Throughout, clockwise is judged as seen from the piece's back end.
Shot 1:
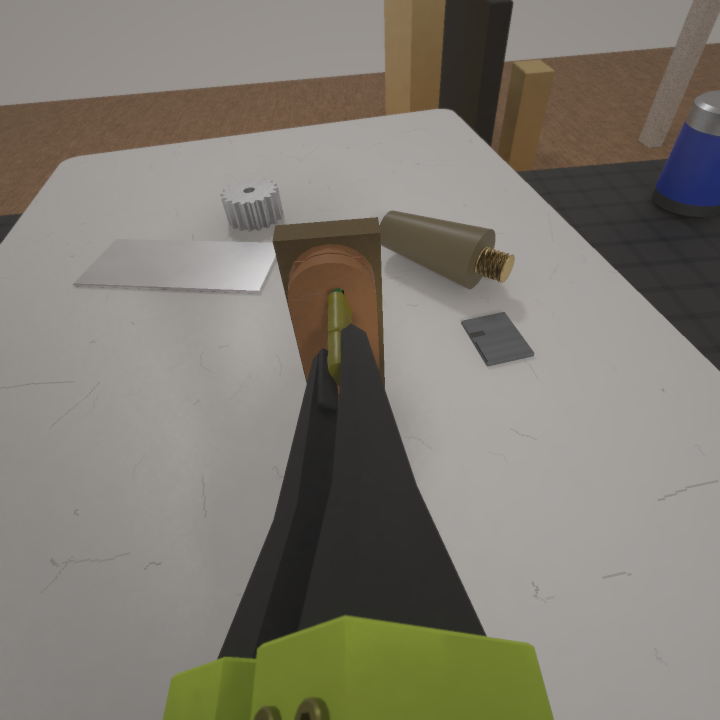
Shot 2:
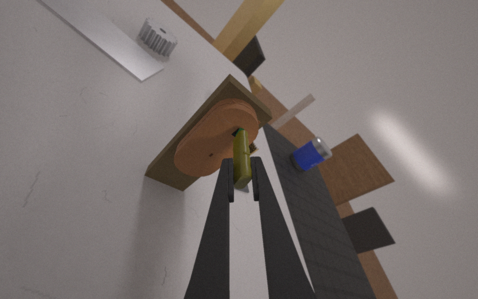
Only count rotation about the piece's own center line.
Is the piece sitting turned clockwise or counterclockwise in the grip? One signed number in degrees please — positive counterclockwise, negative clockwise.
-30
